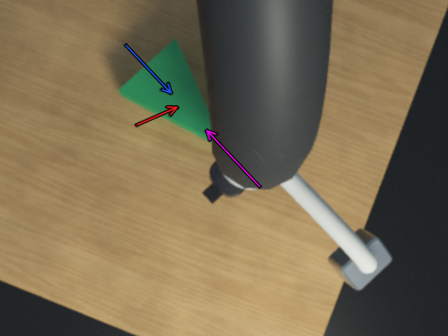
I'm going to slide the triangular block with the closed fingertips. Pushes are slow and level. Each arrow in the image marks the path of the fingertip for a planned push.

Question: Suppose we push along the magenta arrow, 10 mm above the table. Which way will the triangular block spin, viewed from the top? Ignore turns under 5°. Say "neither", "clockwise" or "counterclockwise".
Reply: neither
